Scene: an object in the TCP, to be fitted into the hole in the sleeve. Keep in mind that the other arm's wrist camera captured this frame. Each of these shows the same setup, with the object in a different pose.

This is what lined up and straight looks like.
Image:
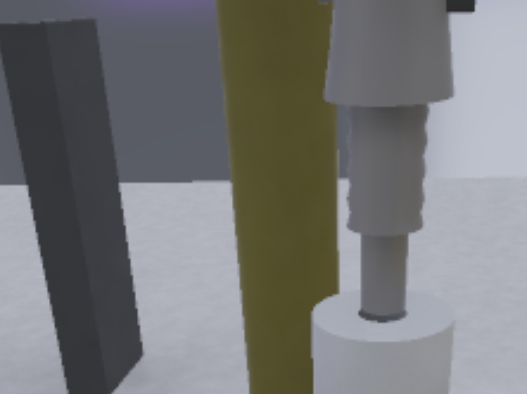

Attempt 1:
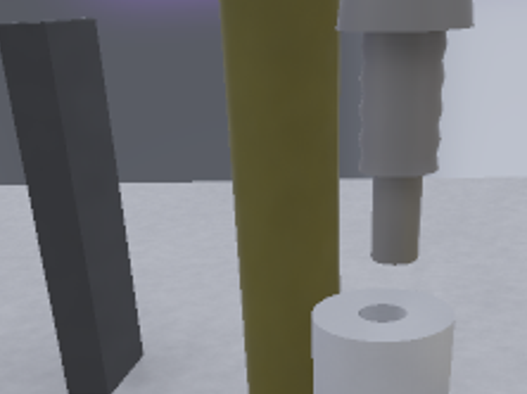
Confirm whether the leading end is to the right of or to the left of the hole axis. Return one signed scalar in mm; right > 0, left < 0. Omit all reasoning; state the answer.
1.4
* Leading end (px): (394, 258)
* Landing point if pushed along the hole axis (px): (392, 316)

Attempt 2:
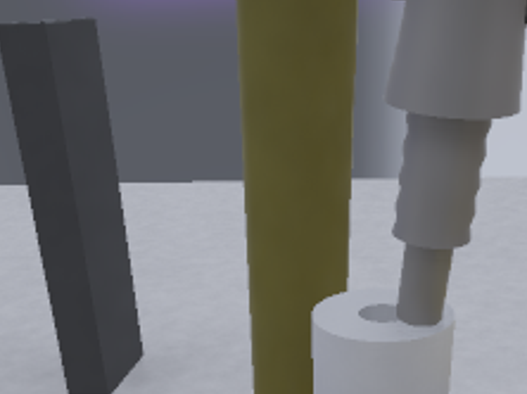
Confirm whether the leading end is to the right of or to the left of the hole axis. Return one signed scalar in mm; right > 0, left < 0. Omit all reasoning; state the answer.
5.1
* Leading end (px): (418, 317)
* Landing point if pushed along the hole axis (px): (418, 321)

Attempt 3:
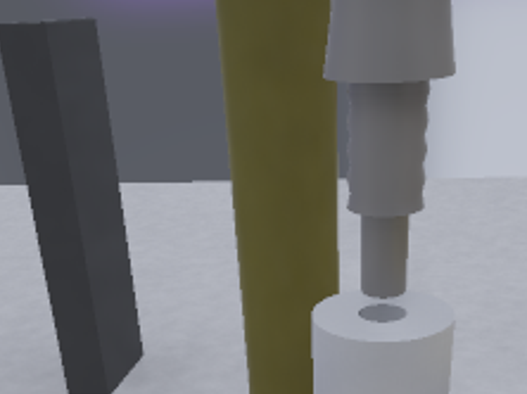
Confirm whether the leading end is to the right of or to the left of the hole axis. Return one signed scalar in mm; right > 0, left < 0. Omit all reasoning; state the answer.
0.0
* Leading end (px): (383, 290)
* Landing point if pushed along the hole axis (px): (382, 313)

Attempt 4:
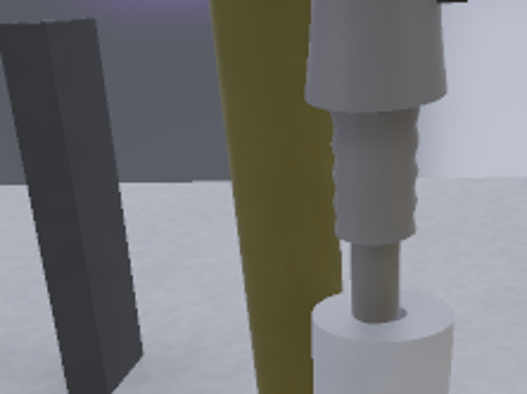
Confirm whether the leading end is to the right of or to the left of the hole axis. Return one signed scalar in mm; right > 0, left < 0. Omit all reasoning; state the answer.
-1.0
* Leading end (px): (375, 313)
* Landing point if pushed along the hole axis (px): (374, 331)

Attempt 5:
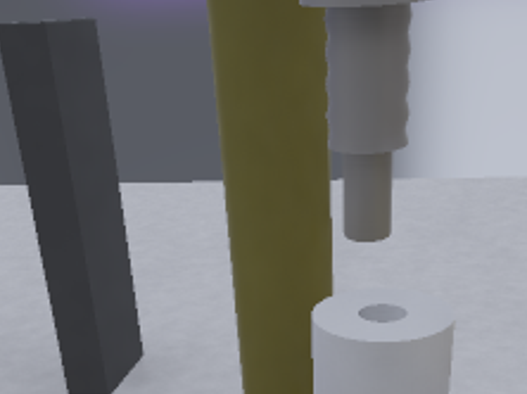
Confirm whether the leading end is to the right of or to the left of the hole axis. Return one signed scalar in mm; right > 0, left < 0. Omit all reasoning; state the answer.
-2.3
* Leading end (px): (367, 234)
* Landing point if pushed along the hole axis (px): (366, 315)

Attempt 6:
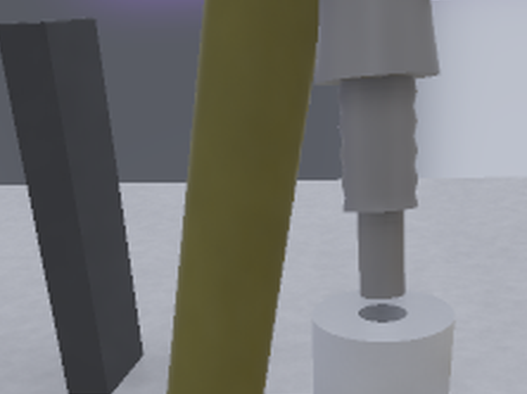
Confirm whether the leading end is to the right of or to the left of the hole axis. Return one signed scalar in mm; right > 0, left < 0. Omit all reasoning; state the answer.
-0.1
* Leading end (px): (382, 295)
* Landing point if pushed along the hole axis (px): (382, 313)

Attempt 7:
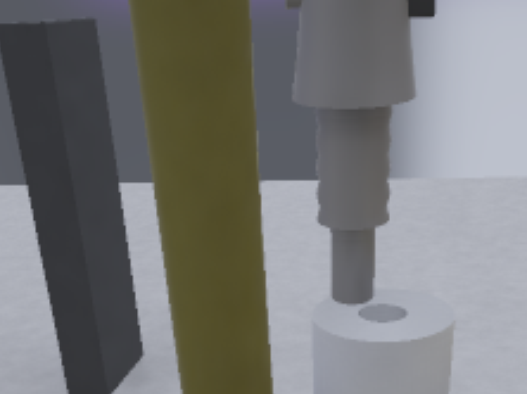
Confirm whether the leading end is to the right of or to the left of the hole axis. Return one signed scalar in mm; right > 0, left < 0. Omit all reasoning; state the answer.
-4.4
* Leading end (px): (352, 296)
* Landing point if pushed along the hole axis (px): (352, 298)
